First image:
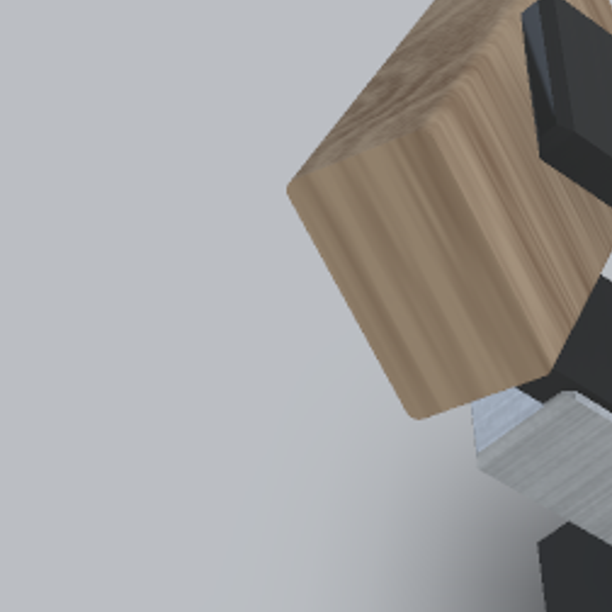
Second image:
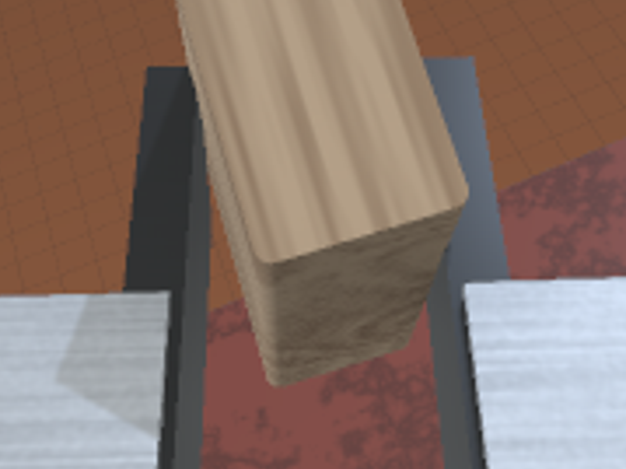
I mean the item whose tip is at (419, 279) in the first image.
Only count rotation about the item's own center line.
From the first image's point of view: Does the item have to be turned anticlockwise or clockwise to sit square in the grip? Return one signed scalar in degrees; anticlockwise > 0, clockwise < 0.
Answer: 15.4
